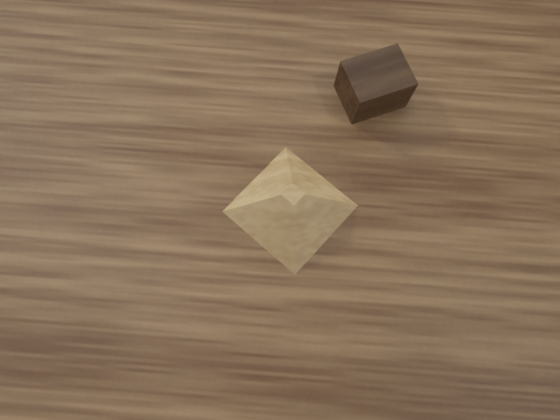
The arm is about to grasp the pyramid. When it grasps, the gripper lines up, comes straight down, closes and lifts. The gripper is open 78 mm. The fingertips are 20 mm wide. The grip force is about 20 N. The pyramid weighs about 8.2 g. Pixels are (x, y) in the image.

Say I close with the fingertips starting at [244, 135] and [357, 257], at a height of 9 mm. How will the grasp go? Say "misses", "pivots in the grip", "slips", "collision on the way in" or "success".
slips
